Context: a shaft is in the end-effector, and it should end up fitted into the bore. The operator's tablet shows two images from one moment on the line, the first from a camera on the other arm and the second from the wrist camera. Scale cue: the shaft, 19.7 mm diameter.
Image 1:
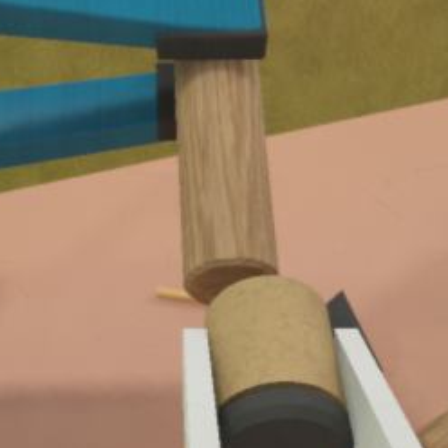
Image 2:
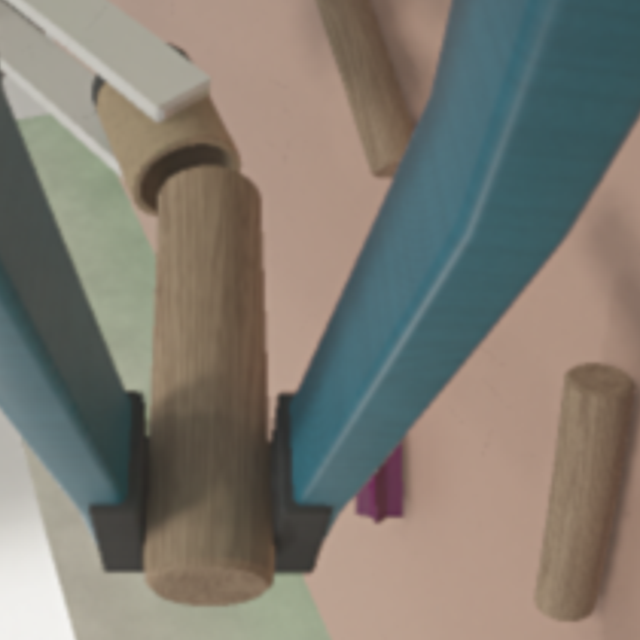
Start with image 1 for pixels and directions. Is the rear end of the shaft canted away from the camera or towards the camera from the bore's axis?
towards
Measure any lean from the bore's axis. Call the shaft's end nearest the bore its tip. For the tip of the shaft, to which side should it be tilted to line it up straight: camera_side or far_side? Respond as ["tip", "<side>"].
["tip", "camera_side"]
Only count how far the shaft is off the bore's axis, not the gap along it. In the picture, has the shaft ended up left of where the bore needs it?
Yes
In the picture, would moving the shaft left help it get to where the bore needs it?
No
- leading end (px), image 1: (231, 287)
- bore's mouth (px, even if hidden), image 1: (265, 321)
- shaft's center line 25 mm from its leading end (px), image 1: (224, 188)
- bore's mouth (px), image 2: (187, 179)
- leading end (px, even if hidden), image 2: (210, 197)
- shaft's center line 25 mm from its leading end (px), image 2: (209, 300)
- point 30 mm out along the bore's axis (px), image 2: (237, 291)
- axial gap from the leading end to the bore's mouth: 11.0 mm
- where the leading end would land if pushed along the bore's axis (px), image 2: (191, 158)
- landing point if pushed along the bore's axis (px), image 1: (235, 324)
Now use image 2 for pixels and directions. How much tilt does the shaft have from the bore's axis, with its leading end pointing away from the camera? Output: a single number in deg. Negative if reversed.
7
